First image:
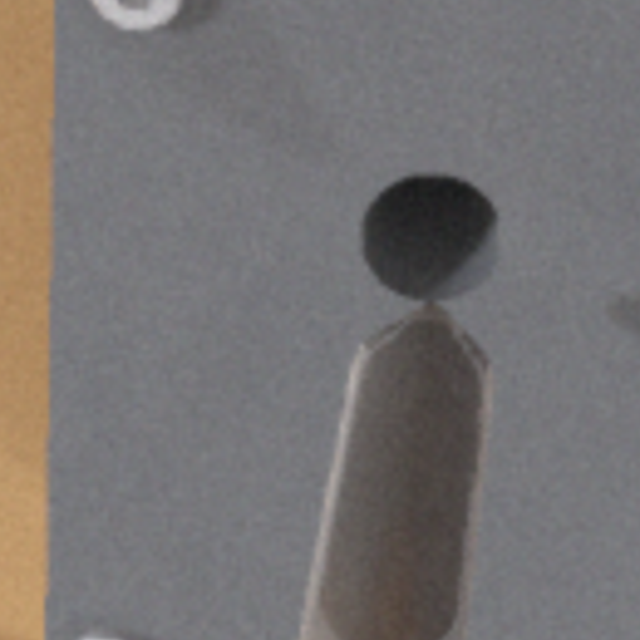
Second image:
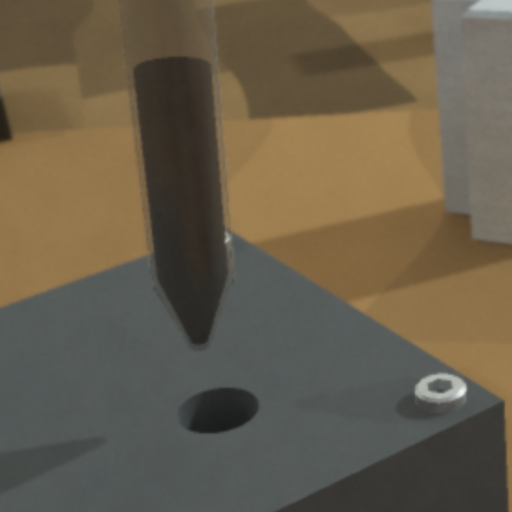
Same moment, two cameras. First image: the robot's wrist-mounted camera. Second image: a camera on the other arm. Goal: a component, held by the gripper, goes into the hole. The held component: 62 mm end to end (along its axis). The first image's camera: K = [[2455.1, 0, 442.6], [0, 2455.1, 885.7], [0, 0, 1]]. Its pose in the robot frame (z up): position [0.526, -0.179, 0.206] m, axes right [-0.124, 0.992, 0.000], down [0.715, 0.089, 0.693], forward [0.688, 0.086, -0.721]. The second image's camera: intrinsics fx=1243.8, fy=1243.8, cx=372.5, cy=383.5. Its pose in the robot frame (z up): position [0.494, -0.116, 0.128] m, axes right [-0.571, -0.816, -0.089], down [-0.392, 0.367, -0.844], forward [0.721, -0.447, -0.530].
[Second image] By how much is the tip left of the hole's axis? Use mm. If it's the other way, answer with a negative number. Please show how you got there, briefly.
Tip at (200, 346), hole at (218, 409)
Gap along the axis ≈ 8.8 mm
Pushed straight in, it lands at (211, 406)
Its miss has a component of 5.8 px left
Scale that way ≈ 8.05 px/mm
Offset = 5.8 / 8.05 = 0.7 mm
Answer: +0.7
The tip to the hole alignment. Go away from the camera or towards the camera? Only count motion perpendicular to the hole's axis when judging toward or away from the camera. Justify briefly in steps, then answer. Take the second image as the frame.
The second image: tip at (200, 346), hole at (218, 409)
The first image: tip at (431, 318), hole at (431, 239)
Let g be the gap along the axis, d the offset away from the second image's camera, and s the offset to the right in the second image
s ≈ -0.7 mm
In the second image it looks 8.0 mm out along the axis: 0.85 g + 0.53 d = 8.0
In the first image it looks 0.1 mm across the axis (right is positive): -0.5 d - 0.87 s = 0.1
Solving: g = 8.8 mm, d = 1.0 mm
Answer: Towards
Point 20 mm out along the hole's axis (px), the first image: (430, 389)
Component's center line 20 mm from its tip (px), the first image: (408, 473)
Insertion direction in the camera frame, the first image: [0.00, -0.69, 0.72]
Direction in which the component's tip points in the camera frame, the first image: [0.07, -0.67, 0.74]
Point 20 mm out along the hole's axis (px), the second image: (191, 266)
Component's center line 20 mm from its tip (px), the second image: (184, 191)
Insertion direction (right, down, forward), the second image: [0.09, 0.84, 0.53]
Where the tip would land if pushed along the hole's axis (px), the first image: (432, 255)
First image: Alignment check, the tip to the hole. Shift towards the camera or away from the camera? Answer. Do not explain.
Towards
